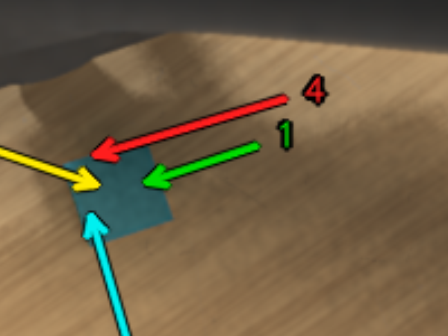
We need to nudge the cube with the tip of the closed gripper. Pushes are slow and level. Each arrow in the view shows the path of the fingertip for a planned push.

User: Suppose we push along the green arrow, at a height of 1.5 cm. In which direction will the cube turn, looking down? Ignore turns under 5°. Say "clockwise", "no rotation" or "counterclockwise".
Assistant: no rotation
